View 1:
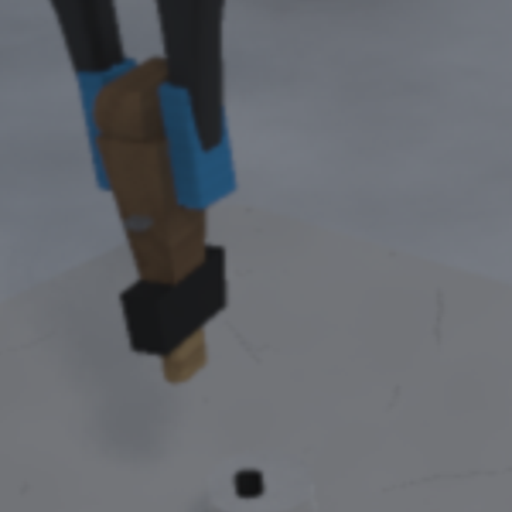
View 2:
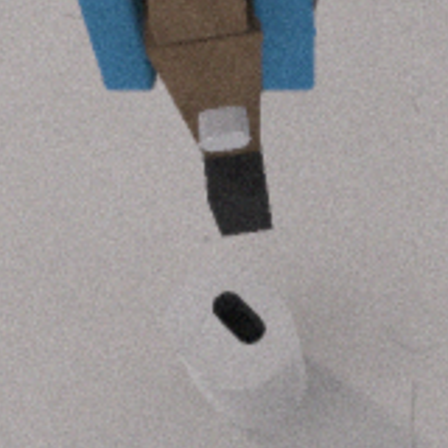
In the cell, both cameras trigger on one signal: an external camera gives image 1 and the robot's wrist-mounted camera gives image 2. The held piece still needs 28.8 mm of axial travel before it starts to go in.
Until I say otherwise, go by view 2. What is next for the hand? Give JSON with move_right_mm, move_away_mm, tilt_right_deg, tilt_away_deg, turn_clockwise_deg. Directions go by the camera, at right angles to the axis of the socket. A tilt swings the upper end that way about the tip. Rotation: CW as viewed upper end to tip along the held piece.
{"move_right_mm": -7.1, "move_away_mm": -7.6, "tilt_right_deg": -1, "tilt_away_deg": 0, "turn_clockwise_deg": -34}

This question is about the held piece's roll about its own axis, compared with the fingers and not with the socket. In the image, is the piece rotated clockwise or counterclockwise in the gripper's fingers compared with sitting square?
counterclockwise

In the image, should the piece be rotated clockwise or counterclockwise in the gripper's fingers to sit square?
clockwise
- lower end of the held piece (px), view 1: [186, 370]
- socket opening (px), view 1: [249, 483]
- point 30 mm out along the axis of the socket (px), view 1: [234, 349]
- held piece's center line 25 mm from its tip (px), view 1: [170, 251]
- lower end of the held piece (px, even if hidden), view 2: [245, 196]
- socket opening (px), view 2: [238, 317]
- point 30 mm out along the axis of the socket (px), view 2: [212, 247]
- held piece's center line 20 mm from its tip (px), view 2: [229, 126]
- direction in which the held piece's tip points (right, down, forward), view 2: [0.03, 0.56, 0.83]
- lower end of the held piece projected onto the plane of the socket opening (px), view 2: [264, 270]
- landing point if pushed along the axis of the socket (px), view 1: [201, 499]
